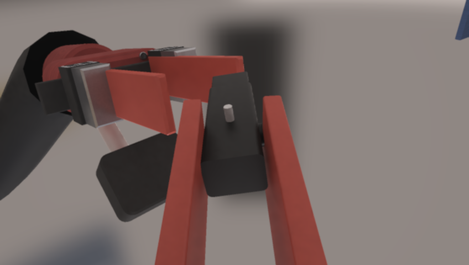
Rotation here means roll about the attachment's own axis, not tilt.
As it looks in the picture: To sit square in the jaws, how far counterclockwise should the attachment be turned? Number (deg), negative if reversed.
-7
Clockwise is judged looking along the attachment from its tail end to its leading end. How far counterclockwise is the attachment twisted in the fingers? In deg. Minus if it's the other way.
7
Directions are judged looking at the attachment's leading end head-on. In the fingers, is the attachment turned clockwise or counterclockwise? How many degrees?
7° clockwise
